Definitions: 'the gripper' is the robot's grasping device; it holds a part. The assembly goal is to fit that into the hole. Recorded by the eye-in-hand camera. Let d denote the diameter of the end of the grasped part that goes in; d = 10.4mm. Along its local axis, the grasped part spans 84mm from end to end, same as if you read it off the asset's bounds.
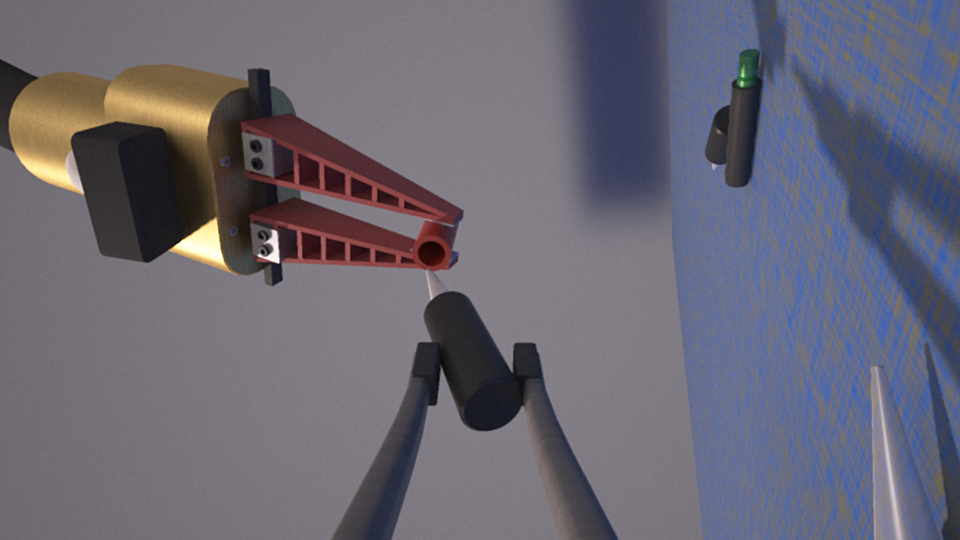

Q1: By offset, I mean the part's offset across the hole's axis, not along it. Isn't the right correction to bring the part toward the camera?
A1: Yes
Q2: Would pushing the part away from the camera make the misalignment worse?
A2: Yes
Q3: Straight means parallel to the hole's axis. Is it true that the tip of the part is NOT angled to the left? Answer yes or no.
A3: no
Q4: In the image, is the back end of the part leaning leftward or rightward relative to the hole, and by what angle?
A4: Rightward, 18°
